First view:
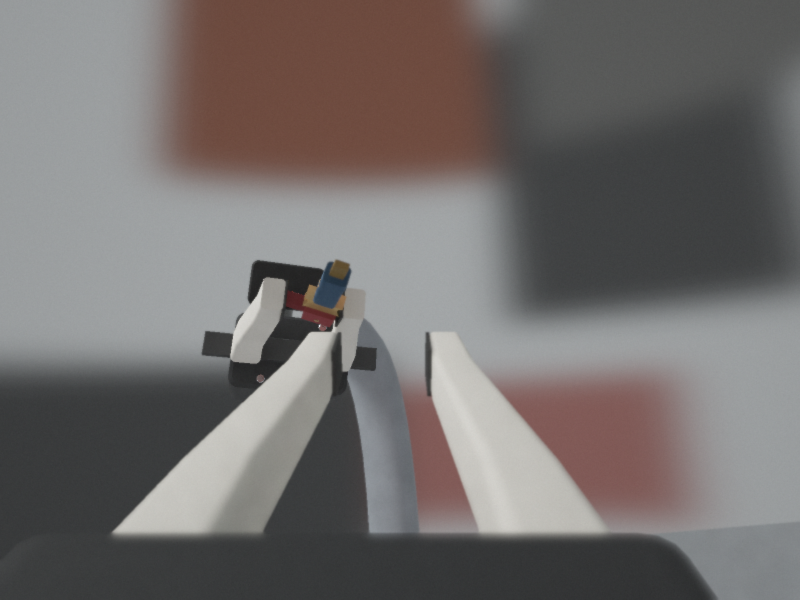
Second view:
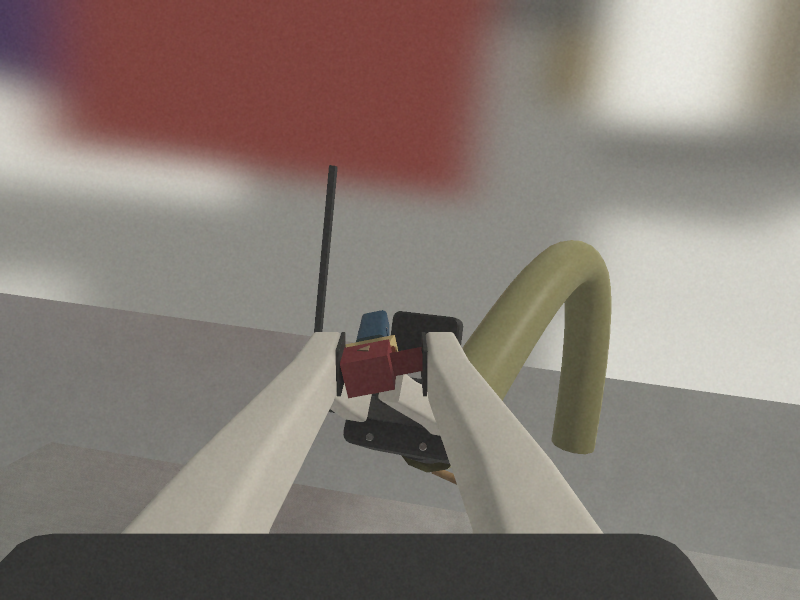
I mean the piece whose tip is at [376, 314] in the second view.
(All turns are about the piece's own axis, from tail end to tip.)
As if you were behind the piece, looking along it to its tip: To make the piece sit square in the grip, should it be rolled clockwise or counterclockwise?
clockwise
